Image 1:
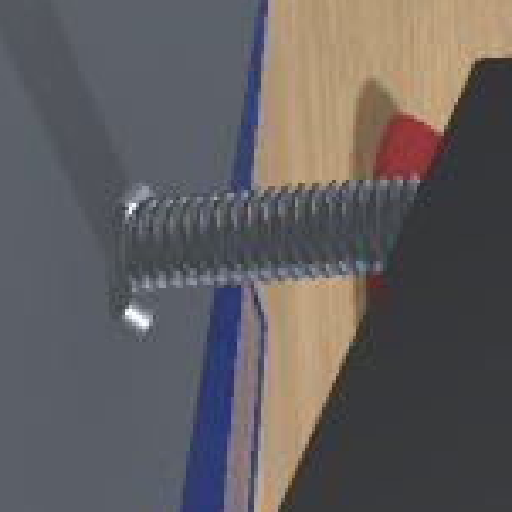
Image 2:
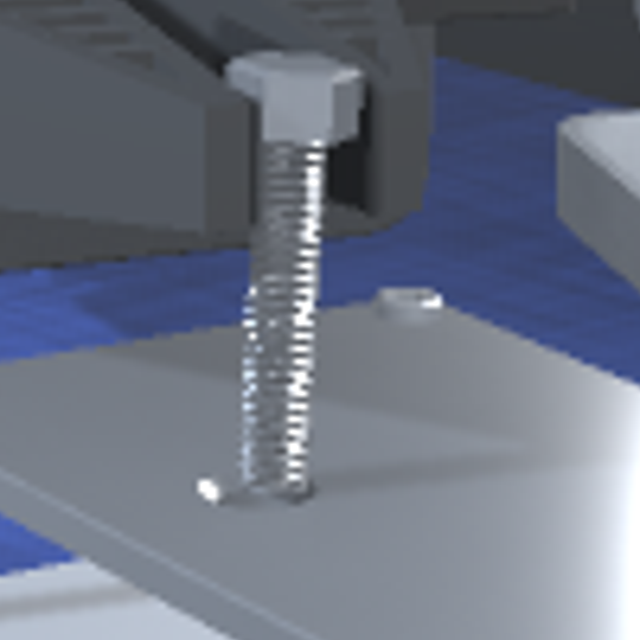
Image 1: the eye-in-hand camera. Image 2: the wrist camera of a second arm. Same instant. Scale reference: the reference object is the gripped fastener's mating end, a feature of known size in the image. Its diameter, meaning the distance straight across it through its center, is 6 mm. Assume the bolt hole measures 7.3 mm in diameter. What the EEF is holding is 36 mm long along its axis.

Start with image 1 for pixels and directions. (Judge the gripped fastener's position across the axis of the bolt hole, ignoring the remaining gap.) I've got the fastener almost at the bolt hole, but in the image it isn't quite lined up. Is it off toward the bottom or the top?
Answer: top
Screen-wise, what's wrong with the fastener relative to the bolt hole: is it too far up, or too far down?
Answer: It's too far up on the screen.
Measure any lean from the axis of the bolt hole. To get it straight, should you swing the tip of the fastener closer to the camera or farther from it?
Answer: closer
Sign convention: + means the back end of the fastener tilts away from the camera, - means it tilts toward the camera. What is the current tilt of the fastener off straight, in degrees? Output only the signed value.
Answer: -3.3
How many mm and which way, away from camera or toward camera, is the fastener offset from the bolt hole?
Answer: 1 mm toward the camera.
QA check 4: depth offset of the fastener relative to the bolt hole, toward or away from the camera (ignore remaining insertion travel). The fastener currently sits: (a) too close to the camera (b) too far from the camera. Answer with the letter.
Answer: a
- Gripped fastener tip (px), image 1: [135, 246]
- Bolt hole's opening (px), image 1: [135, 260]
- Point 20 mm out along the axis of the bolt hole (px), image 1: [441, 240]
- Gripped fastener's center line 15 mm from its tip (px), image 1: [361, 225]
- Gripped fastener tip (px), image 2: [273, 485]
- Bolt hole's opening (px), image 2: [258, 489]
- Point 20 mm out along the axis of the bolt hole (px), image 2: [257, 261]
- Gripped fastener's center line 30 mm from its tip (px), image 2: [291, 137]
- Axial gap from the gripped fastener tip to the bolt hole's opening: 0 mm
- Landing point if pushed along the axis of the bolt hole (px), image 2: [273, 488]
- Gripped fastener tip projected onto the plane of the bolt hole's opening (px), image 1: [130, 246]
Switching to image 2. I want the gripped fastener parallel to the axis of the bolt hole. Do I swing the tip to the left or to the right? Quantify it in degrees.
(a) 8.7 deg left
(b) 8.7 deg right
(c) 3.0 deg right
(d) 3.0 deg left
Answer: c
